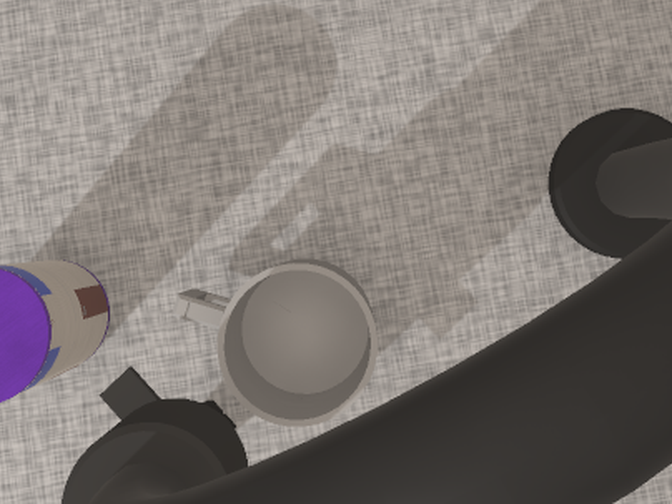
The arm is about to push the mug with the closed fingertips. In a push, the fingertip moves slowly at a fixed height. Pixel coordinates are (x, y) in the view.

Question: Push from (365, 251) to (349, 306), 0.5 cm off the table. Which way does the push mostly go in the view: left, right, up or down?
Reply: down

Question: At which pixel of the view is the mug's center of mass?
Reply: (292, 331)

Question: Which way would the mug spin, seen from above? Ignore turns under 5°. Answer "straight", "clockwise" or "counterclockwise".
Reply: clockwise
